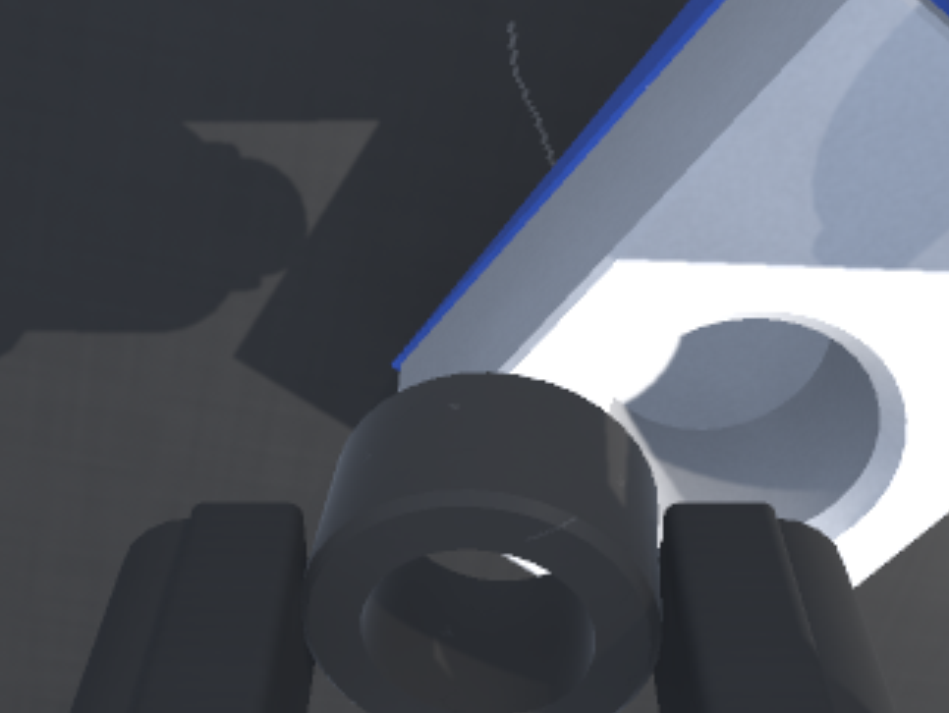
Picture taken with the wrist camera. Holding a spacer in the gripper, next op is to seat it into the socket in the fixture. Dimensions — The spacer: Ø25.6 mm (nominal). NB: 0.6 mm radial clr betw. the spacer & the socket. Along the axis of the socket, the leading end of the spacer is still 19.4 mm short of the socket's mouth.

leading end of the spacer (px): (494, 504)
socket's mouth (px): (744, 448)
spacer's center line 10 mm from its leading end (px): (482, 595)
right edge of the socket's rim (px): (885, 427)
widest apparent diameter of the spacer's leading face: 323 px
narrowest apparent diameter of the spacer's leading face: 244 px
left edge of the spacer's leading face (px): (340, 516)
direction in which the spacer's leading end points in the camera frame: [0.09, -0.55, 0.83]
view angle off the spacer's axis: 41.3 degrees
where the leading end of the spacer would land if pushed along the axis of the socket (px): (493, 368)
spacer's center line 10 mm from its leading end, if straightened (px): (495, 593)

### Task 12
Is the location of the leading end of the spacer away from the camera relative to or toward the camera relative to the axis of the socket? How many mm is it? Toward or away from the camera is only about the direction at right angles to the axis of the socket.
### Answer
toward, 13.4 mm
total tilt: 5.7 degrees
